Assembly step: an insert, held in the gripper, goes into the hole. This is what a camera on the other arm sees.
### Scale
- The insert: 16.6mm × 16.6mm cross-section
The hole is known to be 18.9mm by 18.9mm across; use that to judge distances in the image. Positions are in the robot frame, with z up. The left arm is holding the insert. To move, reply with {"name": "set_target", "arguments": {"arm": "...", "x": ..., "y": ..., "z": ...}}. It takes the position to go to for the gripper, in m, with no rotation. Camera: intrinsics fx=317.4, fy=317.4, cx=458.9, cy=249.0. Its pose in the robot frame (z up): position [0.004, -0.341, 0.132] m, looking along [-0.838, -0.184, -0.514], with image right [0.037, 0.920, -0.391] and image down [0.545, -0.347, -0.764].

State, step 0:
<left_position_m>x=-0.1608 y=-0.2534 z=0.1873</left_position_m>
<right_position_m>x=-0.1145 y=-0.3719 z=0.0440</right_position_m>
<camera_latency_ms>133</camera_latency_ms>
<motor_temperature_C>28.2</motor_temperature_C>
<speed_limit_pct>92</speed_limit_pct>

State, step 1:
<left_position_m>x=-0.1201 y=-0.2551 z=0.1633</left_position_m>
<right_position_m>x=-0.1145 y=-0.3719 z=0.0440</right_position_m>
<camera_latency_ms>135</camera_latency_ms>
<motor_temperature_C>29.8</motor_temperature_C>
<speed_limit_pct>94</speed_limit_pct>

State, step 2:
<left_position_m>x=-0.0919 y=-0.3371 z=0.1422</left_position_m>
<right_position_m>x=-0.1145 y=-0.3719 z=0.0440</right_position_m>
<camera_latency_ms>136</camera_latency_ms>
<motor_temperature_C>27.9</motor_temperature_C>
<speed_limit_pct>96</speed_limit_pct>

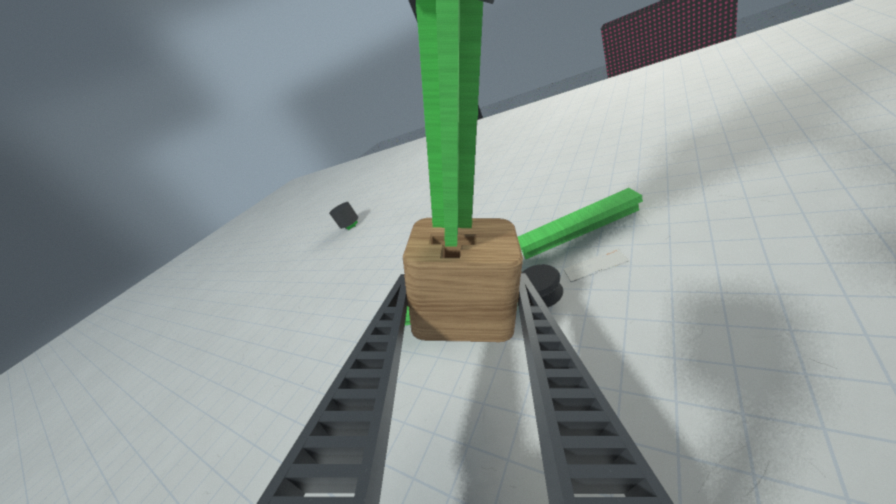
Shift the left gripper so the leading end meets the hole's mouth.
{"name": "set_target", "arguments": {"arm": "left", "x": -0.0918, "y": -0.3396, "z": 0.1363}}
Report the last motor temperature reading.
27.9 C
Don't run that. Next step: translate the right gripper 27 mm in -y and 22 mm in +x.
{"name": "set_target", "arguments": {"arm": "right", "x": -0.0925, "y": -0.3989, "z": 0.0440}}
